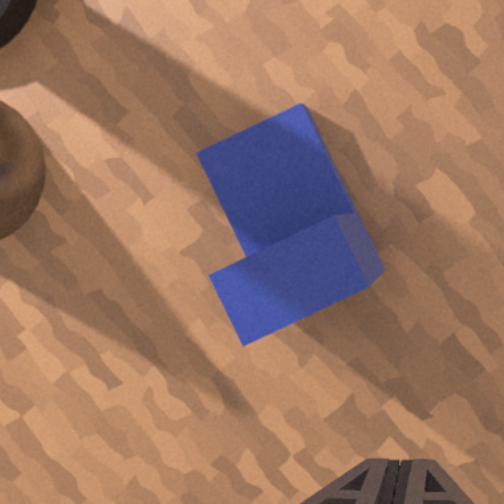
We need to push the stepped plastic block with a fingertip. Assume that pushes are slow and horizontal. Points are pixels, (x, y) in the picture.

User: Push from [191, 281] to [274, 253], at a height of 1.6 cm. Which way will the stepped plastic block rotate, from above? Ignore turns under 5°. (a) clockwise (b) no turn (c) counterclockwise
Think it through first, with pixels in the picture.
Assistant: In the picture, it goes mostly right.
The center of mass is at [298, 245]. Projected to the push's height, it's at [303, 244].
The push's line passes through the center of mass.
Pushing right, through the center of mass, slides it with almost no turn.
Answer: b
